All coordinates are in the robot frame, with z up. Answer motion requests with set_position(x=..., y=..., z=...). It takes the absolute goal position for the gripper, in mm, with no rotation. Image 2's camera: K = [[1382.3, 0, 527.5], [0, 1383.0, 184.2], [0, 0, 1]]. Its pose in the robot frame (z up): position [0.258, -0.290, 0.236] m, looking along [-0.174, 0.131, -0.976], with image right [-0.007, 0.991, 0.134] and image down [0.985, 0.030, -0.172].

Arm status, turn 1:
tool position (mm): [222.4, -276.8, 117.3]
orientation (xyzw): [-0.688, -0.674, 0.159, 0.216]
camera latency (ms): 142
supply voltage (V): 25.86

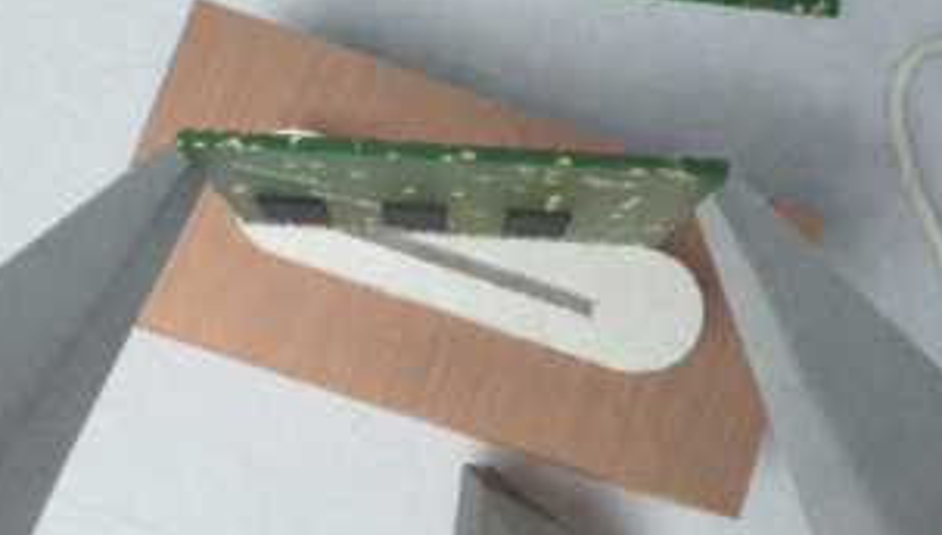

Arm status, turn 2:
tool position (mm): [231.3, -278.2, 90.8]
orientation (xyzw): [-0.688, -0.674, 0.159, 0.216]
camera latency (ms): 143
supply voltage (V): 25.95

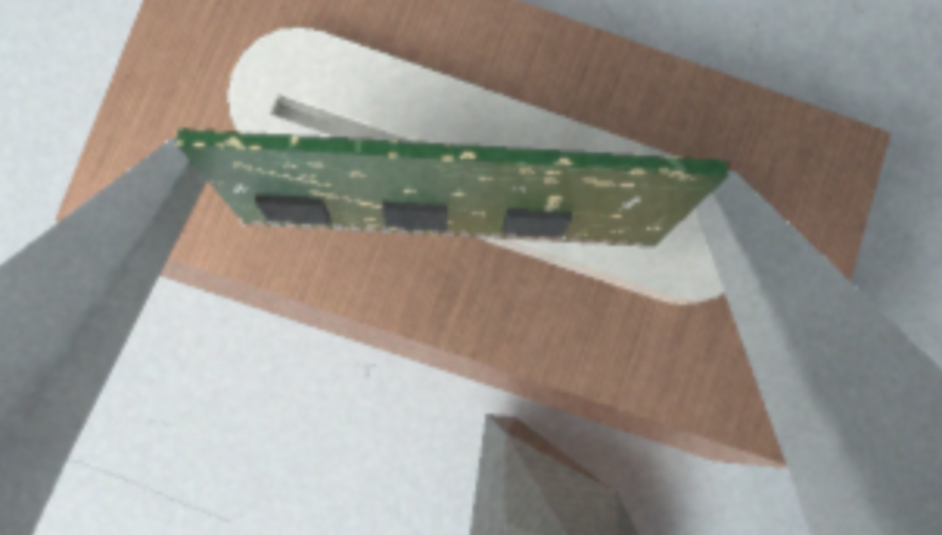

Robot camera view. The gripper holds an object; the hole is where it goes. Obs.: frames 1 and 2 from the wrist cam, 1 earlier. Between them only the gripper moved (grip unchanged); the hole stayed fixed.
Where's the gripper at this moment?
[231.3, -278.2, 90.8]
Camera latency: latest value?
143 ms
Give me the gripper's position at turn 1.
[222.4, -276.8, 117.3]
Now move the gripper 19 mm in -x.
set_position(x=212.3, y=-278.2, z=90.8)
